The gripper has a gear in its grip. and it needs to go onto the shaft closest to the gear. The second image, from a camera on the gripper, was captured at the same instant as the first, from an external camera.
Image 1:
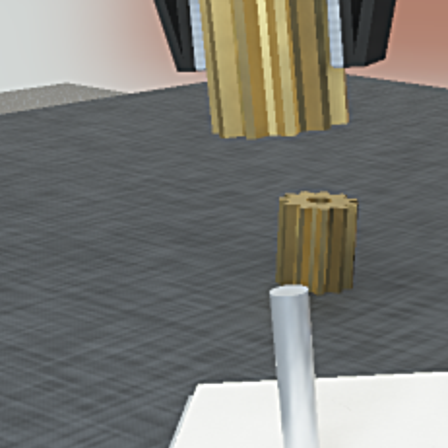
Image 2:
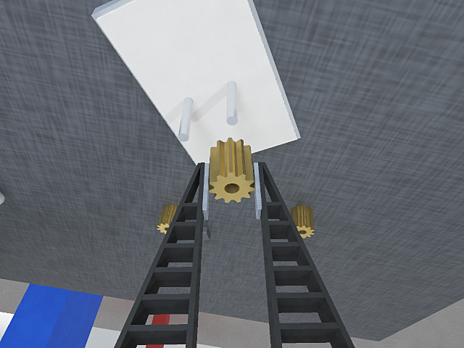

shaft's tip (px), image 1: (288, 290)
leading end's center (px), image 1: (281, 126)
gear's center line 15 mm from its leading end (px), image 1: (272, 25)
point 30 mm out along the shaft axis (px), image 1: (273, 102)
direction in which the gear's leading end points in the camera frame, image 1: [0.11, 0.93, 0.36]
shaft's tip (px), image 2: (232, 120)
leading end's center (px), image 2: (230, 153)
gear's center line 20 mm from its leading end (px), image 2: (231, 183)
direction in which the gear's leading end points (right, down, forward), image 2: [-0.03, -0.73, 0.68]
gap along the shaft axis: 26 mm
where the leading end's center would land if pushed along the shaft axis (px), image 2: (230, 121)
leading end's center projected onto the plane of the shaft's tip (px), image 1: (294, 290)
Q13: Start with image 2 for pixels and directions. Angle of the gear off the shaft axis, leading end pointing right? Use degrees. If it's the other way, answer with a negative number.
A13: -0.9
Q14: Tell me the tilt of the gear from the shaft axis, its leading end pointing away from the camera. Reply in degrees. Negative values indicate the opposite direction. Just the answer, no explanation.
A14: -0.7
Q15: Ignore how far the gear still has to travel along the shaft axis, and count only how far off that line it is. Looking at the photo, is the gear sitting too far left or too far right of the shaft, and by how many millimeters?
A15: Too far left, 1 mm
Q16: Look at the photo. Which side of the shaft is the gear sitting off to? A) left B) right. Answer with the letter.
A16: A
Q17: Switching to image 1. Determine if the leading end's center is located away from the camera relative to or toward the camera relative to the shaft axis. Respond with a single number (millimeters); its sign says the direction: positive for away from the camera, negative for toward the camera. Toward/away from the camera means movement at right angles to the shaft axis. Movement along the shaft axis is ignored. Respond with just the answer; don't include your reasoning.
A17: 0
